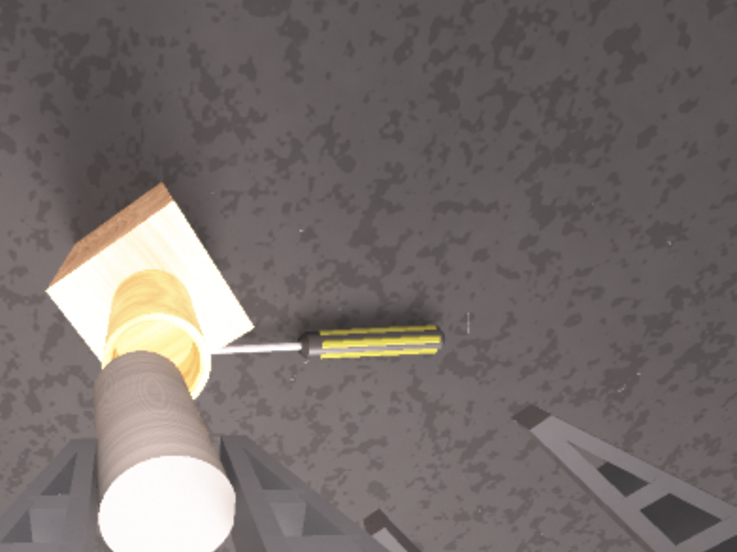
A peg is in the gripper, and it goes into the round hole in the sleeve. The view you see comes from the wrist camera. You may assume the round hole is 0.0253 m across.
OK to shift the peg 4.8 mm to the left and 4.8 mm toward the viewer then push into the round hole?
Not yet. That move goes the wrong way. Swing the peg's tail end 6 degrees to the left, pivoting on its tip. Shift the peg 4.8 mm to the right and 4.8 mm toward the viewer. Then guide it straight in.

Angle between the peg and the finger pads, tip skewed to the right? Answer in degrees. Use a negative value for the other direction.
-4

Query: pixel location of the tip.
[139, 393]

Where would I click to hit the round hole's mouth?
[156, 365]

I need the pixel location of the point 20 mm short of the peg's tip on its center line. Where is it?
[148, 431]

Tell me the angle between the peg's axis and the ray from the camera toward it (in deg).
27

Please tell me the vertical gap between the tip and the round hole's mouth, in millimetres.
7.6

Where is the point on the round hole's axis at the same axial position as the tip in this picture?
[156, 377]

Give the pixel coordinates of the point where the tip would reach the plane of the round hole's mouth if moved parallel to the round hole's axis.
[139, 381]
